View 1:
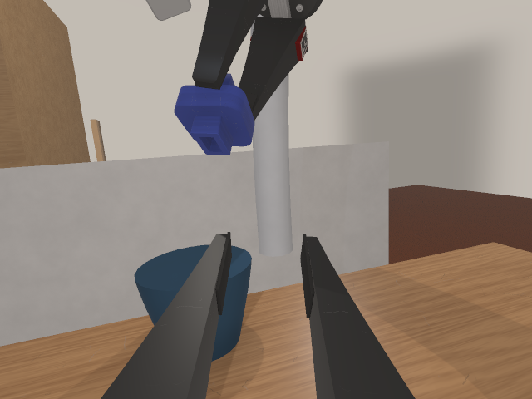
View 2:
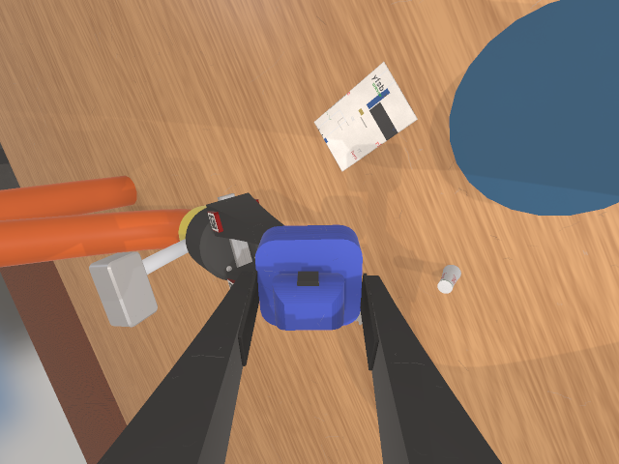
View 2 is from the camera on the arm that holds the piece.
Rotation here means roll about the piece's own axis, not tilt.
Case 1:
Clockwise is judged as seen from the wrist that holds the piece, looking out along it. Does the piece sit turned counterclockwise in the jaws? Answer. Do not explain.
Yes

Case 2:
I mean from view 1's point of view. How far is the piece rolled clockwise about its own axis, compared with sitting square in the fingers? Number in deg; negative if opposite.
3.2

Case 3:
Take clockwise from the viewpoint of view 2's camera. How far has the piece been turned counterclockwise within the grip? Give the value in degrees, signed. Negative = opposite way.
3.2
